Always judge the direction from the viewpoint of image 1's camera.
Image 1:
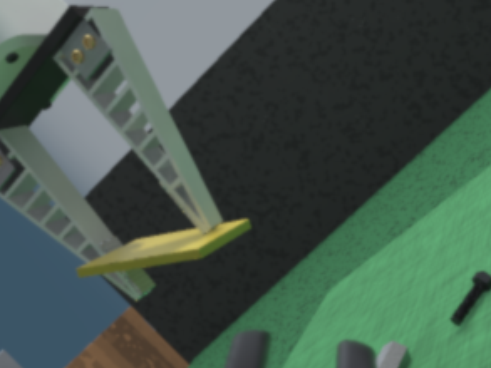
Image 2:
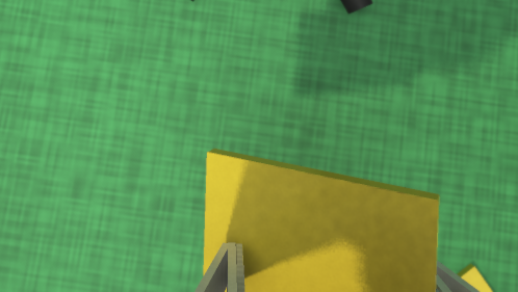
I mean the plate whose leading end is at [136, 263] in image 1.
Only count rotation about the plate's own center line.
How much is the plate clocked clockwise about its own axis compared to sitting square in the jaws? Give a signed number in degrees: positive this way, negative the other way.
29

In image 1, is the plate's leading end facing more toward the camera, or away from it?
toward

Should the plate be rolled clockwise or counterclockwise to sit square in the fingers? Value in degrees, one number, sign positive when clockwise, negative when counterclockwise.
-29
